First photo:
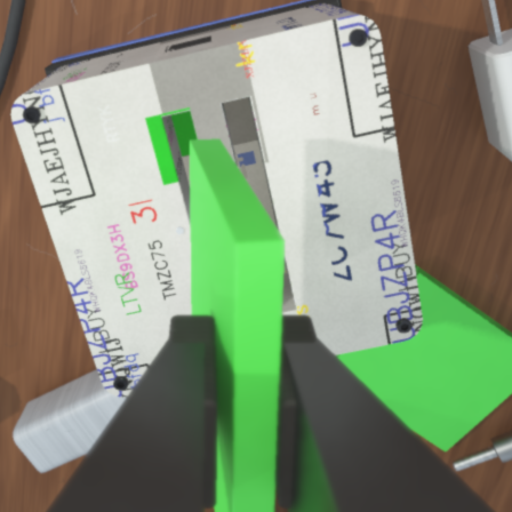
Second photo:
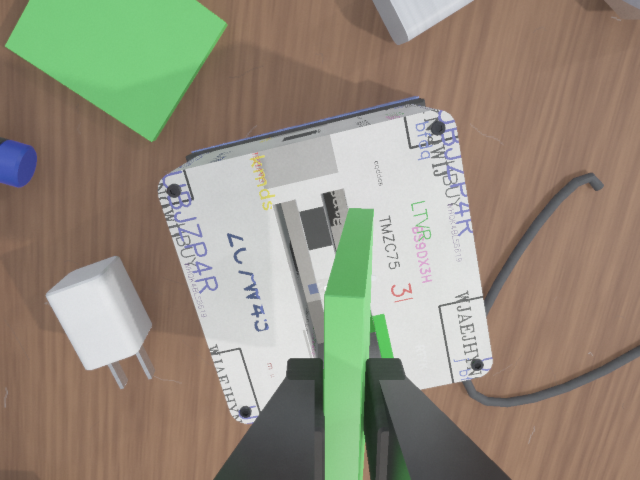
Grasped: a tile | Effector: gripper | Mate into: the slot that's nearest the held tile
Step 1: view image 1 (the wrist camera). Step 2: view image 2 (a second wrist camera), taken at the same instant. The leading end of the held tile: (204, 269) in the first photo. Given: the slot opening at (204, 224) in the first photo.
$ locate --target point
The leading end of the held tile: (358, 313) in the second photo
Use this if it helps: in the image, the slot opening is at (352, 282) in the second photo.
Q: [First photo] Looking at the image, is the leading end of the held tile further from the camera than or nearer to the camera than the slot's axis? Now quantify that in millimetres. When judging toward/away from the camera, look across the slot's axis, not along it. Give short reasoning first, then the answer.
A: The first photo: leading end at (204, 269), slot at (204, 224)
The second photo: leading end at (358, 313), slot at (352, 282)
Let g be the gap along the axis, d the offset away from the first photo's camera, and s the offset to the right in the first photo
s ≈ 0.1 mm
In the first photo it looks 10.0 mm out along the axis: 0.4 g + 0.91 d = 10.0
In the second photo it looks 8.9 mm out along the axis: 0.38 g - 0.91 d - 0.17 s = 8.9
Solving: g = 24.3 mm, d = 0.3 mm
=> 0.3 mm further
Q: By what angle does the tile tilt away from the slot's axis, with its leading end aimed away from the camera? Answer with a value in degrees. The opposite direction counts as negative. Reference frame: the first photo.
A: 1
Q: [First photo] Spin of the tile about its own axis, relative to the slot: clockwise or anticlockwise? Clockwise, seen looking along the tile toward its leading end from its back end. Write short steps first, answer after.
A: Across its leading end, its midline runs from (190, 270) to (219, 268)
Matched to the slot, that would run from (191, 273) to (218, 265)
So it's rolled about 13° clockwise
=> Clockwise
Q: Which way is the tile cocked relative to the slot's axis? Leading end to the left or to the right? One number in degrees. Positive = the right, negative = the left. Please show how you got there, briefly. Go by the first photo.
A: Leading end at (204, 269)
50 mm back along its center line: (250, 418)
If it were straight, that would be at (205, 427)
The difference has a component of 44.7 px to the right
At about 6.66 px/mm, that's 44.7 / 6.66 = 6.7 mm
Its back end leans asin(6.7 / 50) = 8° that way, so its leading end points to the left
=> -8
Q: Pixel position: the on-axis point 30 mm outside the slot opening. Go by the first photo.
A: (204, 280)
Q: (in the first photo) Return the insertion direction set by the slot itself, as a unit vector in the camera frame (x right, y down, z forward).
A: [0.00, -0.30, 0.95]
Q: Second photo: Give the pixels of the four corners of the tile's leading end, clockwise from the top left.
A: (349, 207), (374, 208), (367, 407), (345, 405)
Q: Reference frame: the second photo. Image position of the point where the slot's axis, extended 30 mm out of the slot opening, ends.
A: (360, 324)
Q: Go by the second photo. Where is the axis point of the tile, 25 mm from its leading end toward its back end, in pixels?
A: (352, 363)
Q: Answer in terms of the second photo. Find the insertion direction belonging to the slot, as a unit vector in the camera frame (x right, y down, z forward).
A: [0.00, -0.28, 0.96]
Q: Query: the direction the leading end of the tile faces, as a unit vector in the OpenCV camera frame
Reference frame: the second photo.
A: [0.14, -0.30, 0.94]
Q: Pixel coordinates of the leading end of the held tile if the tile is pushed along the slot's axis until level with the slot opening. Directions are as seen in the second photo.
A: (352, 281)
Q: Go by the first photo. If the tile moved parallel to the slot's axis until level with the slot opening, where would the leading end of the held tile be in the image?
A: (204, 226)
